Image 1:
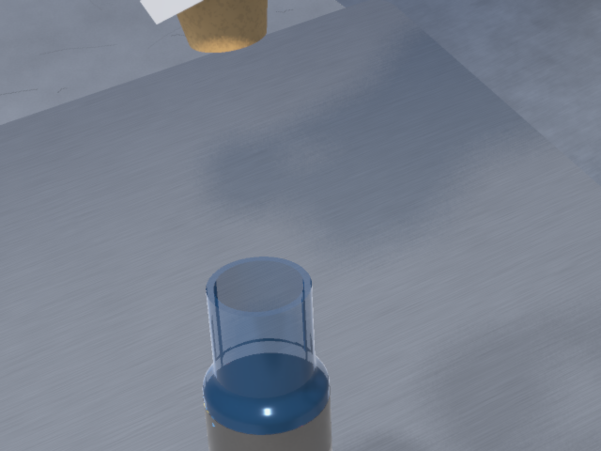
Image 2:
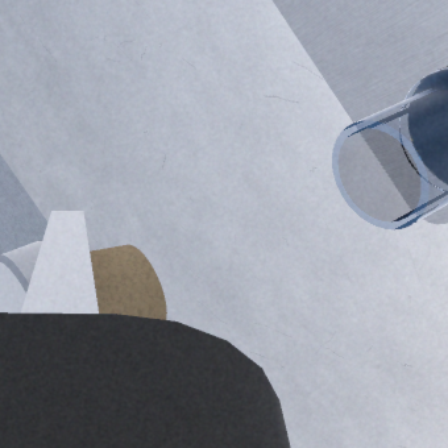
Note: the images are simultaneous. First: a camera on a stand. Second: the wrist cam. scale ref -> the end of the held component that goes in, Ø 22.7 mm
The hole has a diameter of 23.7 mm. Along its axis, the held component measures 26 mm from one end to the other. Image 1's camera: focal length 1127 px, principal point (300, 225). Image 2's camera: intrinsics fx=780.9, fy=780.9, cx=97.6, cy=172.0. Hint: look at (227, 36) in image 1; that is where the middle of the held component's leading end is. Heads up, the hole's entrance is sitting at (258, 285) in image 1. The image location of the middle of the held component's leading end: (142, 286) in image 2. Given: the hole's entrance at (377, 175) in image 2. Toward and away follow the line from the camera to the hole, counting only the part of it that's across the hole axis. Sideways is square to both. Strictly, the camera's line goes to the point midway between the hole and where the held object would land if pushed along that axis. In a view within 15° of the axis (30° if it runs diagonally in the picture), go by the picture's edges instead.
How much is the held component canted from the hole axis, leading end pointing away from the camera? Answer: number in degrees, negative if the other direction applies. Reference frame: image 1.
-1

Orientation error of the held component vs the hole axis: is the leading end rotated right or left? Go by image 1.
right
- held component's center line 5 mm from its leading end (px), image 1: (224, 16)
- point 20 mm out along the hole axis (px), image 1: (254, 219)
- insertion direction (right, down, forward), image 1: [0.04, 0.85, 0.52]
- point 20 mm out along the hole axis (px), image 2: (320, 204)
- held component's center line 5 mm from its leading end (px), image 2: (120, 295)
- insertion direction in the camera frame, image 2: [0.82, -0.32, 0.47]
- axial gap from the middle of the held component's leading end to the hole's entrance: 69.1 mm
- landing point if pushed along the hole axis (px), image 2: (367, 174)
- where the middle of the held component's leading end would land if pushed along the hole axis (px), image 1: (247, 286)
